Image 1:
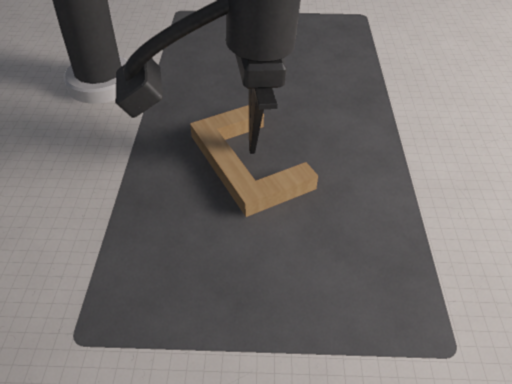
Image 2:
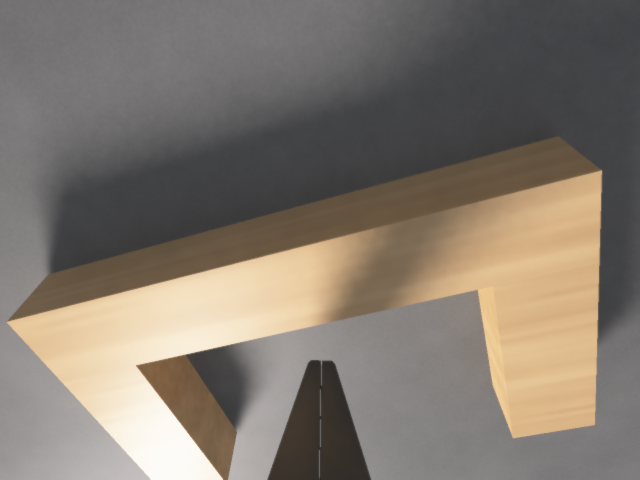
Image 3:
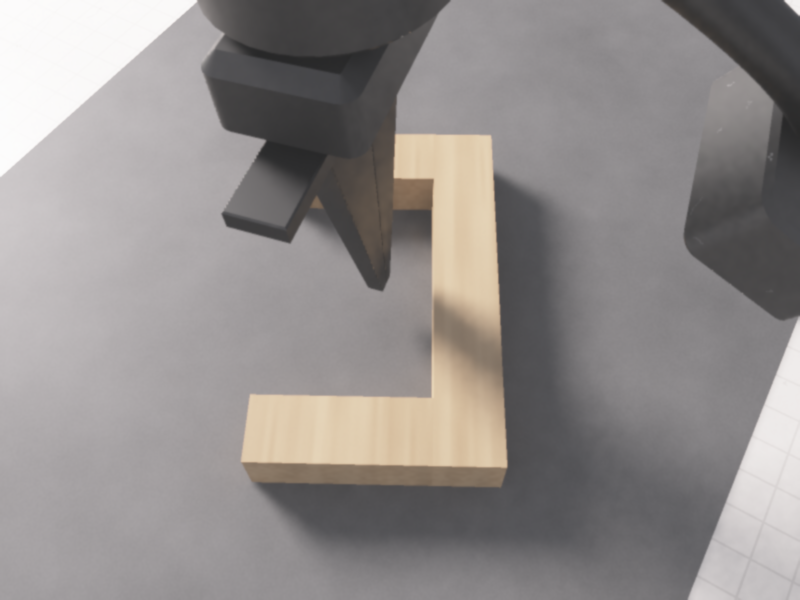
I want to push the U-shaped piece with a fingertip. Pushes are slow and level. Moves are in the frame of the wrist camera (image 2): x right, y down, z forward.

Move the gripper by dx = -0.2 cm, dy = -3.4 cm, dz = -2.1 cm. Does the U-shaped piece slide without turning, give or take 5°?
Yes
